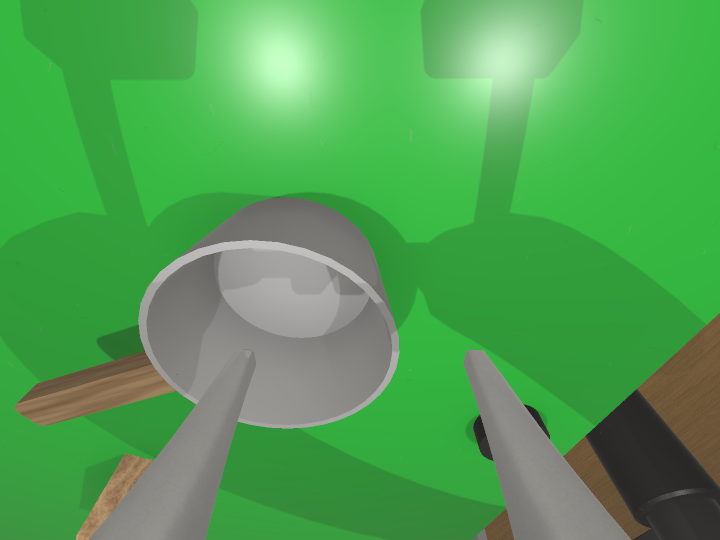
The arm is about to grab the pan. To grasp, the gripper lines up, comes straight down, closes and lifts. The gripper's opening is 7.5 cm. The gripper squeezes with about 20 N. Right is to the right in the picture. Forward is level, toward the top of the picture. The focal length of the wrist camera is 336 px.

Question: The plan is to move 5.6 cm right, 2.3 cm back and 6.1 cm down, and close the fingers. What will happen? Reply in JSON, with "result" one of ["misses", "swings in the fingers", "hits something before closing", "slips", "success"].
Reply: {"result": "hits something before closing"}

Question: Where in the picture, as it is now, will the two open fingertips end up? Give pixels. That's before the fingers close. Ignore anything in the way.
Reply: [394, 302] and [530, 302]

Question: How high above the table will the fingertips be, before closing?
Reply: 3.9 cm

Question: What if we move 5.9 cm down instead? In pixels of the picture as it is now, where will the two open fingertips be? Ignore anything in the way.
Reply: [285, 269] and [433, 269]

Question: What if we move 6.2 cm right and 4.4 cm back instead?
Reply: [416, 430] and [592, 430]

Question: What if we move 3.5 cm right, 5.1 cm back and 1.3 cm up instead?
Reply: [354, 470] and [539, 470]

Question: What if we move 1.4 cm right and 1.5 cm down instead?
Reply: [301, 329] and [491, 329]
